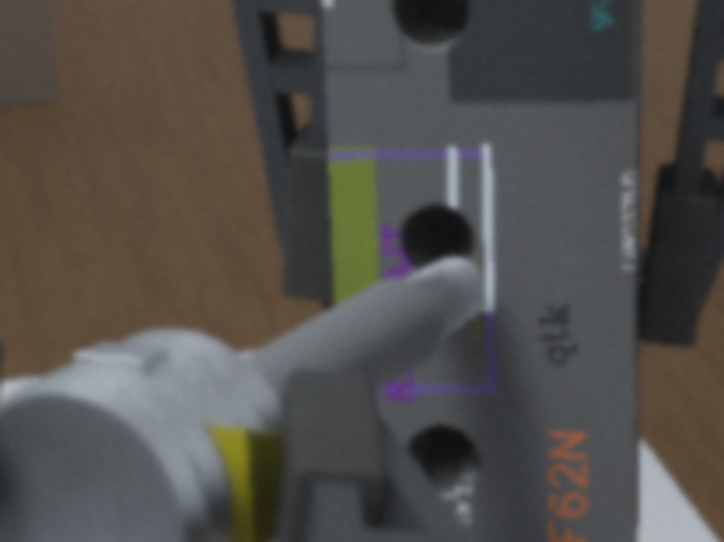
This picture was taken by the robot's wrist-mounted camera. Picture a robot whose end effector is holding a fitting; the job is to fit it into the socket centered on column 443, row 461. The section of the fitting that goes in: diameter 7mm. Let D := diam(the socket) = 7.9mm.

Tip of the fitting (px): (456, 289)
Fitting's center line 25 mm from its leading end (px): (364, 344)
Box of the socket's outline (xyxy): [407, 427, 478, 494]
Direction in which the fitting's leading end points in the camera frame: [0.40, -0.18, 0.90]
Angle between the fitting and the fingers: 26°
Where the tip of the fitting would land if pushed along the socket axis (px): (460, 281)
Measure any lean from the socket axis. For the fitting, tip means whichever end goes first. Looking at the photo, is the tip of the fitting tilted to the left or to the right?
To the right.
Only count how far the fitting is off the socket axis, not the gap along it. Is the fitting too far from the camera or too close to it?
Too close to the camera, by 20.0 mm.
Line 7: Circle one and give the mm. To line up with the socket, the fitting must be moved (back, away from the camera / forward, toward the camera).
Back, away from the camera, 20.0 mm
